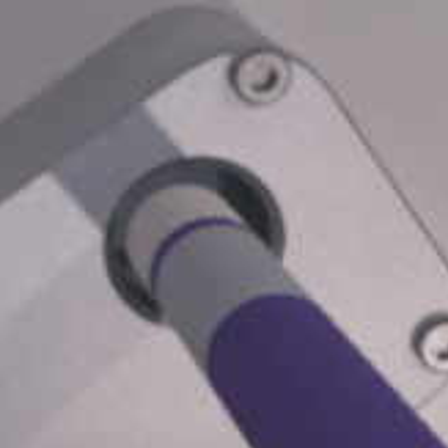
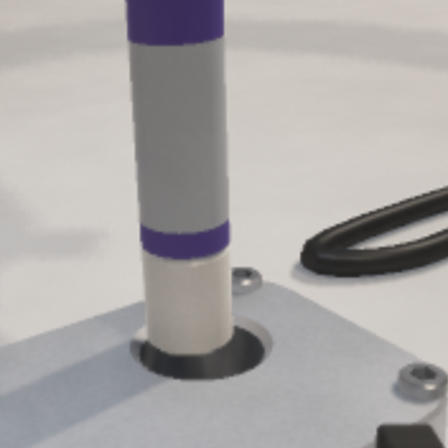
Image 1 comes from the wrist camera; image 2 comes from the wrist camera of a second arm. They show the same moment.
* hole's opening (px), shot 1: [194, 244]
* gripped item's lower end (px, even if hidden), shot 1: [180, 236]
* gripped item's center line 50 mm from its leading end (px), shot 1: [293, 383]
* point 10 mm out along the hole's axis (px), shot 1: [213, 268]
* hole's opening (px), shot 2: [201, 343]
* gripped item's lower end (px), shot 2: [189, 338]
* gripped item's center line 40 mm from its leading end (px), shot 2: [177, 58]
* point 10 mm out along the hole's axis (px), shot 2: [198, 278]
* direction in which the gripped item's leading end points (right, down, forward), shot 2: [0.06, 0.93, 0.35]
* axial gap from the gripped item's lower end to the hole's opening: 0 mm
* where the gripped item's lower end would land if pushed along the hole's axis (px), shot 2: [189, 339]
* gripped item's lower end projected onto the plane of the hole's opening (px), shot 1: [179, 235]
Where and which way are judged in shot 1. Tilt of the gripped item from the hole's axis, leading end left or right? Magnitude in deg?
0 degrees
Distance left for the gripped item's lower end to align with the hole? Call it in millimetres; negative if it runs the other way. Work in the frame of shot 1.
-2
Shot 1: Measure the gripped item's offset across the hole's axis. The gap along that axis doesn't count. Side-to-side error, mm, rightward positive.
-2 mm
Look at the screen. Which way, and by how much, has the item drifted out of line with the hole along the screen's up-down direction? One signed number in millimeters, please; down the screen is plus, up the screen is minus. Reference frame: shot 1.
-1 mm
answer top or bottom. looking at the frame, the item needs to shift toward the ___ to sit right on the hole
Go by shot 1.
bottom
